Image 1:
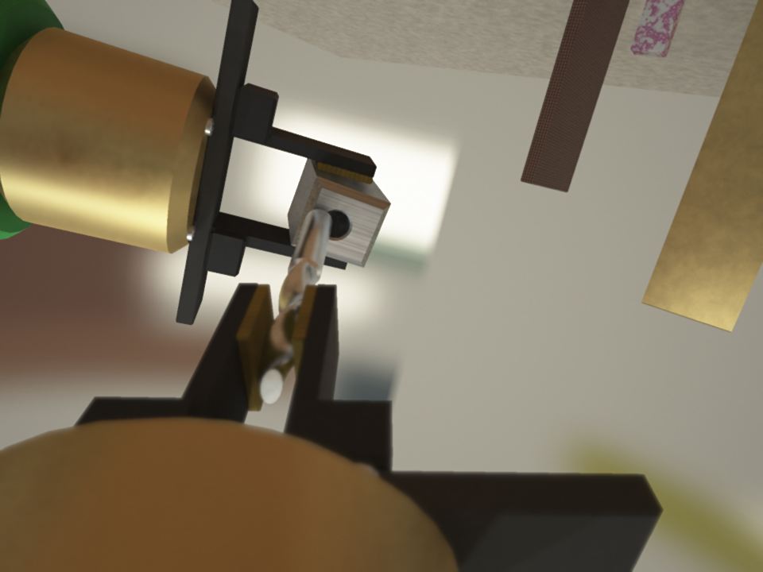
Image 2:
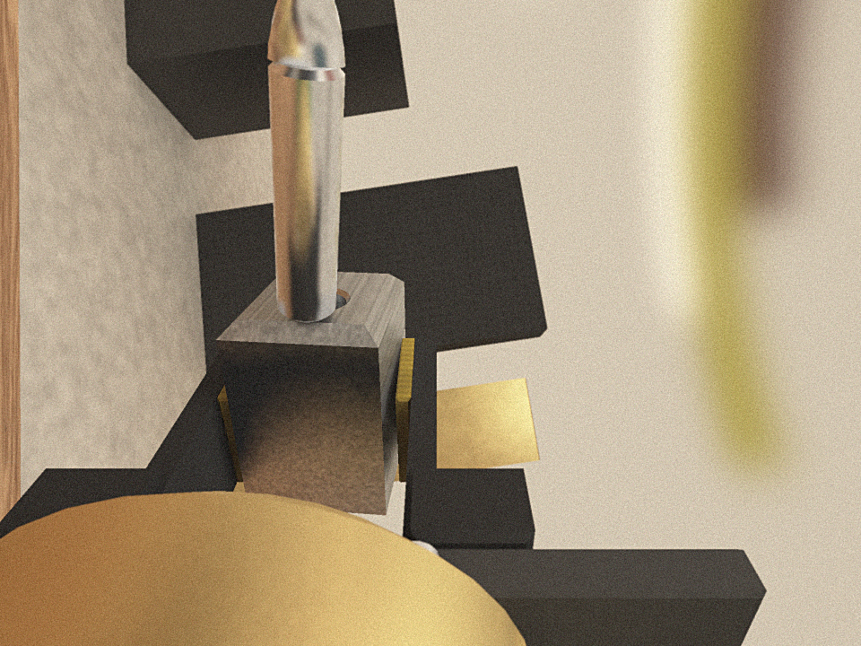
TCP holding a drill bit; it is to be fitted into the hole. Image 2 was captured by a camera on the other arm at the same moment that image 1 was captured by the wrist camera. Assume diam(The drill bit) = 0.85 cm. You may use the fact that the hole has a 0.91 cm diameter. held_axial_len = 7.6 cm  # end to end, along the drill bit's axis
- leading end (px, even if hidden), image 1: (319, 220)
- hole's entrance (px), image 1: (336, 225)
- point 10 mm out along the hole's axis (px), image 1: (340, 236)
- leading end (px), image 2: (306, 308)
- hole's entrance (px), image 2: (317, 299)
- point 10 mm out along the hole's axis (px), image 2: (311, 238)
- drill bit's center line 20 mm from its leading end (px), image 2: (307, 181)
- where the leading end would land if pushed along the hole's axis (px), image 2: (307, 314)
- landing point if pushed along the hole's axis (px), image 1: (318, 220)
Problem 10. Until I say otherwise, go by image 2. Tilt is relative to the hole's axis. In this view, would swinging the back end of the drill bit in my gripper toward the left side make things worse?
No
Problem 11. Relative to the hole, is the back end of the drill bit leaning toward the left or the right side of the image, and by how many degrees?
Toward the right side, 5 degrees
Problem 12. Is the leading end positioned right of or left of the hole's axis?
left
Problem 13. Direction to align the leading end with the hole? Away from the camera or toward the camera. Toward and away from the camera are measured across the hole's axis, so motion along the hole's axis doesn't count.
away
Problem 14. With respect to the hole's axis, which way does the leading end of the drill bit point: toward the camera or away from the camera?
away
